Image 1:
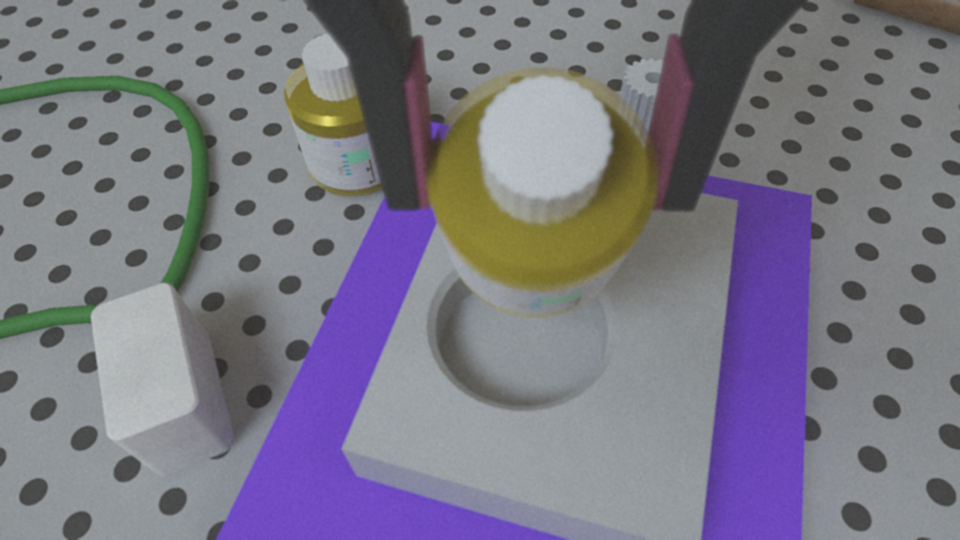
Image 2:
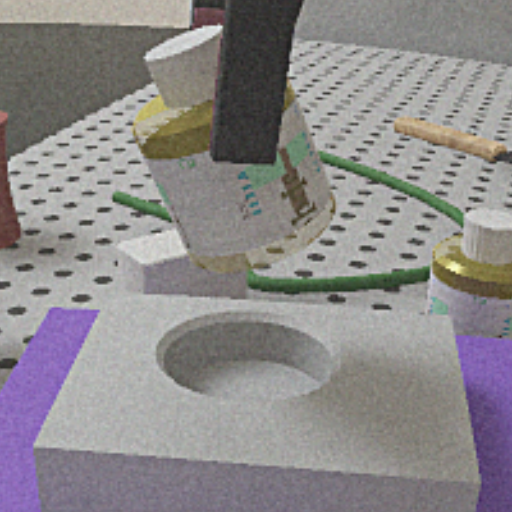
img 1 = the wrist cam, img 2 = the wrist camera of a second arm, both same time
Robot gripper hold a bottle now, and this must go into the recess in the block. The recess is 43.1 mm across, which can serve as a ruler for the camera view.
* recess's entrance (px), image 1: (521, 321)
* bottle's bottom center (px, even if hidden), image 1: (534, 232)
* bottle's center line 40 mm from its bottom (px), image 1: (542, 162)
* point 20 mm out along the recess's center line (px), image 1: (523, 276)
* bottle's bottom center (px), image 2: (264, 234)
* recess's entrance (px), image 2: (248, 352)
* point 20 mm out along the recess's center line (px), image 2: (250, 280)
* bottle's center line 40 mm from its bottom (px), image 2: (200, 81)
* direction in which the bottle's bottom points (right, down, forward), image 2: [0.40, 0.74, 0.54]
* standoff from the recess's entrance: 33 mm
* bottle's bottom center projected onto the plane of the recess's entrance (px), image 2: (260, 355)
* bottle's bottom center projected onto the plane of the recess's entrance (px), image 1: (529, 312)
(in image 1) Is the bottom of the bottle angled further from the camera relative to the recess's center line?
yes
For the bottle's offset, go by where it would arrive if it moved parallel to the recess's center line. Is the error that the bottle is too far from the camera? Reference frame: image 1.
Yes
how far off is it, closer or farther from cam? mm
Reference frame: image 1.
farther, 3 mm
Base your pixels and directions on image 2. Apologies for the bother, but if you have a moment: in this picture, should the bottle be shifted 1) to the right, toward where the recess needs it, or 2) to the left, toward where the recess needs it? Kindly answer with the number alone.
2
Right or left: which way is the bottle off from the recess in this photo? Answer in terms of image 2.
It's off to the right.
